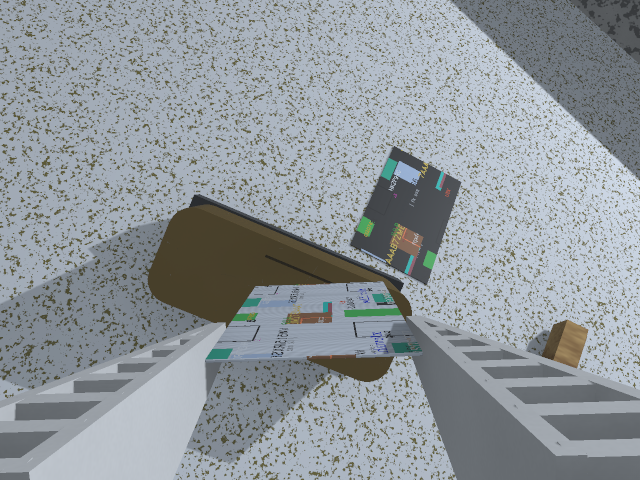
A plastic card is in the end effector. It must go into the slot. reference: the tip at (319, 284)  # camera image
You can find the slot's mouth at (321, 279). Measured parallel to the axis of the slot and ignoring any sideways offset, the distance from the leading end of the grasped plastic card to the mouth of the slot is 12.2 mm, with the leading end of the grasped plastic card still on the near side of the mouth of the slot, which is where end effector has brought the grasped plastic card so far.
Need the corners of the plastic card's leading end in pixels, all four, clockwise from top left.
(258, 286), (379, 281), (379, 283), (259, 288)
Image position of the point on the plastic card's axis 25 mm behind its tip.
(318, 298)
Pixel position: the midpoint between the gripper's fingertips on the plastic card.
(316, 332)
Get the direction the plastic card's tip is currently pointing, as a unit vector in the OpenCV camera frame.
[0.01, -0.12, 0.99]
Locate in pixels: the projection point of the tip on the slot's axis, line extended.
(323, 284)
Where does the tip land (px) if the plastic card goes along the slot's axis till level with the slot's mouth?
(317, 279)
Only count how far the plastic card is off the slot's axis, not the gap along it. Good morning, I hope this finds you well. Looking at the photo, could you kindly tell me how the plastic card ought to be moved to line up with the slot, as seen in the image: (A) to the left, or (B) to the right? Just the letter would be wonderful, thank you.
B
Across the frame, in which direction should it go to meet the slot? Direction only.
right
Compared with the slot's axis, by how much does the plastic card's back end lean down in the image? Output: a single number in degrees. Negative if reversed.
0.6
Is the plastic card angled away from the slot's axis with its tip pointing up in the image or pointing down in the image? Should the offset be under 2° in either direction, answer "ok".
ok
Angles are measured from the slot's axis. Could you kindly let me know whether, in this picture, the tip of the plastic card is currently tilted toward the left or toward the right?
The tip is tilted toward the right.
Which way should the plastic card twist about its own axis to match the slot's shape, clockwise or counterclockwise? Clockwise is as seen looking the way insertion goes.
clockwise
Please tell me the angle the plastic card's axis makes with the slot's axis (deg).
4.2
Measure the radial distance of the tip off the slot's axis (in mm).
1.7
